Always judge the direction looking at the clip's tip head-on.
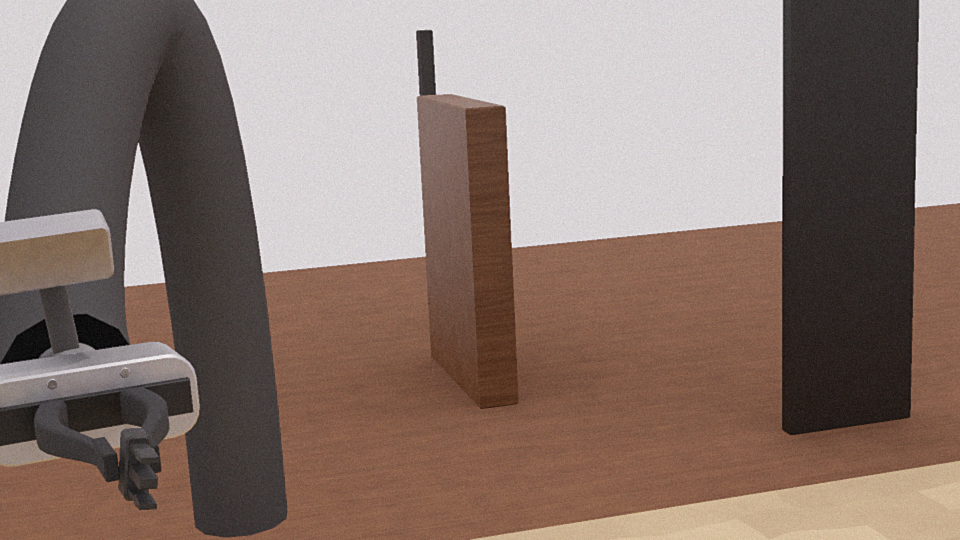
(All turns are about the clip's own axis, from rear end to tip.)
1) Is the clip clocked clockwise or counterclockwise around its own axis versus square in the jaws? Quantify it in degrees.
9 deg clockwise

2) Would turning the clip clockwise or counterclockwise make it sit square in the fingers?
Counterclockwise
